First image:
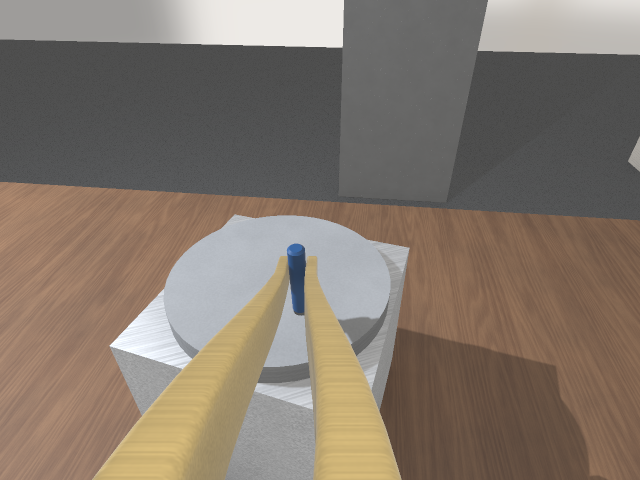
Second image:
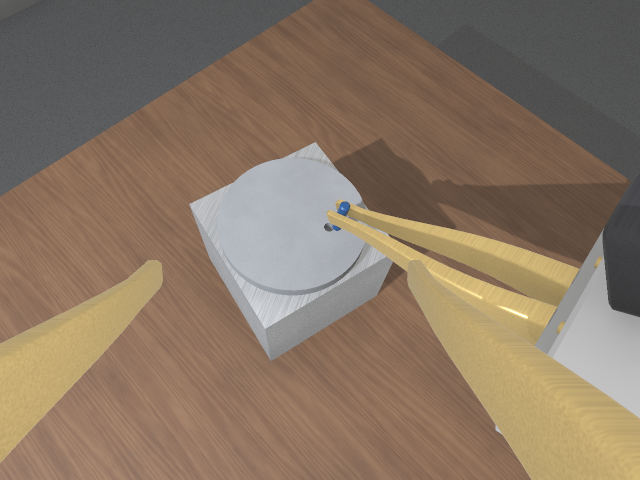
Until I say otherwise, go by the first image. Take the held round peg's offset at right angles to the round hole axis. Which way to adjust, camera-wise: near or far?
Far.
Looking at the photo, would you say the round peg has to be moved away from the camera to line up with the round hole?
Yes
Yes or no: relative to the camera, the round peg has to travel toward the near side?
No
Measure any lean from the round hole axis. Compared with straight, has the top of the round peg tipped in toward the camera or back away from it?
It has tipped 5.9 degrees in toward the camera.
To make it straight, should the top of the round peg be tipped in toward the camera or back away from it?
It should be tipped 5.9 degrees back away from the camera.
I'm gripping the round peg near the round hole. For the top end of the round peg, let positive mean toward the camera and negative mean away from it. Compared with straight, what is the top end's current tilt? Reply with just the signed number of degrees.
5.9
